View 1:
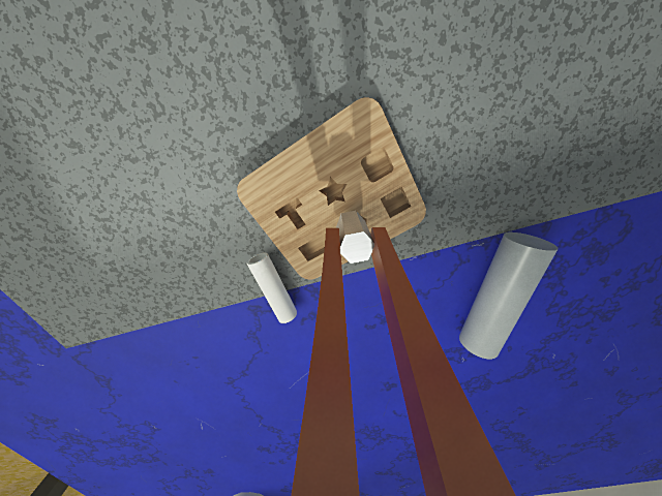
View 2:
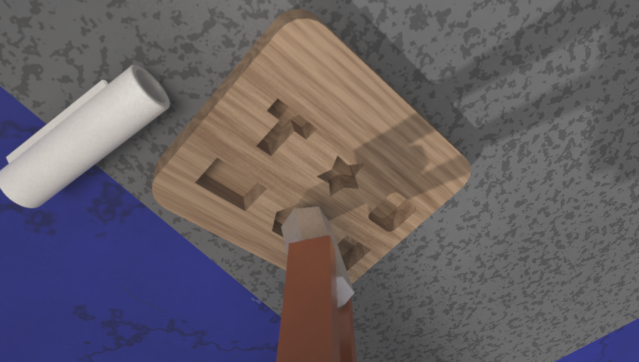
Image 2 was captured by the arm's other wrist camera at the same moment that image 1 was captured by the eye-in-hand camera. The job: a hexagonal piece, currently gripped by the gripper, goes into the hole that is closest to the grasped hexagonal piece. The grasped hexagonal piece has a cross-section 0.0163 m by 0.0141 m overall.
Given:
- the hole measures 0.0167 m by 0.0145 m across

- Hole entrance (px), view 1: [354, 226]
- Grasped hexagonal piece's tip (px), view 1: [350, 223]
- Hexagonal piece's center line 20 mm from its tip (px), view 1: [354, 237]
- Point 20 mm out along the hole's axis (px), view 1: [358, 239]
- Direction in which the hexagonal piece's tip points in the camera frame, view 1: [-0.02, -0.44, 0.90]
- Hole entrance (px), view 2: [294, 222]
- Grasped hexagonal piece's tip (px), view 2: [305, 224]
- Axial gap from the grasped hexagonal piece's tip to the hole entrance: 6.2 mm
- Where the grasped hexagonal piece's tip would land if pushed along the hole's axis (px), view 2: [302, 213]
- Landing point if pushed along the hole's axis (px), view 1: [349, 220]
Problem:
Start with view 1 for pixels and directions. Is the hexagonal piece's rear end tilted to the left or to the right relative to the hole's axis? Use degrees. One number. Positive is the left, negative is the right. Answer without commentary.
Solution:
-0.1
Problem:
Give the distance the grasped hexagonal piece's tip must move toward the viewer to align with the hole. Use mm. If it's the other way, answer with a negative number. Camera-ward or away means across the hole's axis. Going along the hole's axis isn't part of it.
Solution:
-4.4
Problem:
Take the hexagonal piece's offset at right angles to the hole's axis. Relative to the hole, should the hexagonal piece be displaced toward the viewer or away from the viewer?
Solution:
Away from the viewer
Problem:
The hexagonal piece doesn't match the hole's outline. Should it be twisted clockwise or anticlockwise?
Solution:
anticlockwise
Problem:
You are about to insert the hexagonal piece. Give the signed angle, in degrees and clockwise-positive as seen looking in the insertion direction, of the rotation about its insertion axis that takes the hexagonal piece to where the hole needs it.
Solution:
-19.5°
